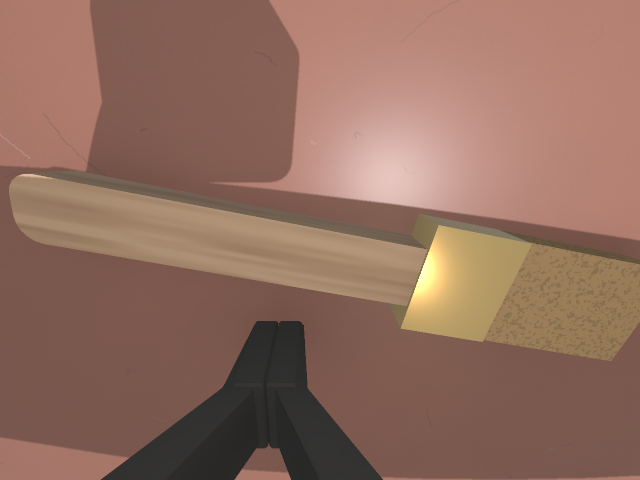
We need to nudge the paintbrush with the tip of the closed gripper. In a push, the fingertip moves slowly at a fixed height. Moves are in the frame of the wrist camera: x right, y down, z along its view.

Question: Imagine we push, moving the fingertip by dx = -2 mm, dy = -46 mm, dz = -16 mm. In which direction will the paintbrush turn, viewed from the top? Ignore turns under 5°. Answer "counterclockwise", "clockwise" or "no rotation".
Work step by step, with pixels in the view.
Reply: The push goes from (280, 347) to (261, 197).
In the view, it goes mostly up.
The center of mass is at (391, 266). Projected to the push's height, it's at (394, 270).
The push's line passes left of the center of mass.
Pushing up, left of the center of mass, turns it clockwise.
Answer: clockwise

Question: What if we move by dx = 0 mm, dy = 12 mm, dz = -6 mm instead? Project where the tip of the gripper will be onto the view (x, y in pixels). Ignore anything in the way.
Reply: (277, 397)

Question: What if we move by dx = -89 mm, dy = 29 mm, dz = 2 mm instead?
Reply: (12, 434)

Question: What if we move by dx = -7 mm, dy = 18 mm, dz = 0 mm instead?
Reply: (257, 402)

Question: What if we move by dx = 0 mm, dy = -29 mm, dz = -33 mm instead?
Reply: (252, 270)

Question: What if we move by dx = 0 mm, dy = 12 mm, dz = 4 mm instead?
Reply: (281, 377)

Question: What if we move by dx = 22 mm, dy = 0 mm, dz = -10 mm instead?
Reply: (351, 363)
